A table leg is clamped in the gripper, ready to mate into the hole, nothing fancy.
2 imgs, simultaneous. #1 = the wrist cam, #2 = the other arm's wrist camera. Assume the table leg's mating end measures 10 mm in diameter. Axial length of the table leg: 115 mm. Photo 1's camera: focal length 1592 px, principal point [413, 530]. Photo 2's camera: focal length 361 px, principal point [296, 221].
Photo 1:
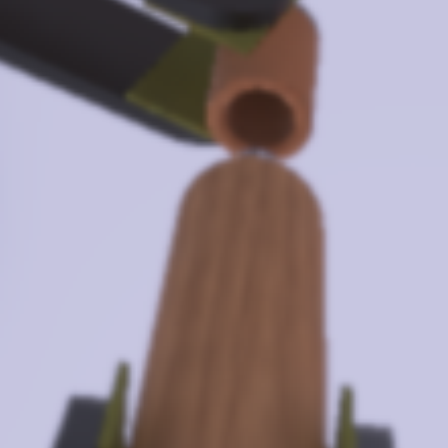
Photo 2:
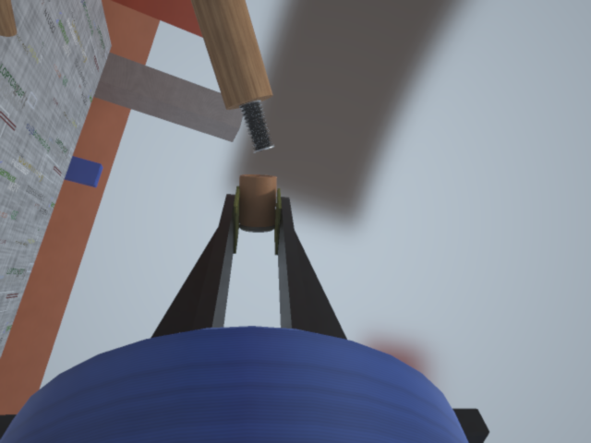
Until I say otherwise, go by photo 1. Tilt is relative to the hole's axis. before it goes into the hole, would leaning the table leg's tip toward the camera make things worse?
no
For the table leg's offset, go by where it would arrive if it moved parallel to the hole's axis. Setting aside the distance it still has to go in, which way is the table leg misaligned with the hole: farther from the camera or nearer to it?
Farther
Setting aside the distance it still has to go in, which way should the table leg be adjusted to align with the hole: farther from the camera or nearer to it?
Nearer
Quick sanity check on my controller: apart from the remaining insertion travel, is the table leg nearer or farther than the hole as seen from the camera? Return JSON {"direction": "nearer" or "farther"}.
{"direction": "farther"}
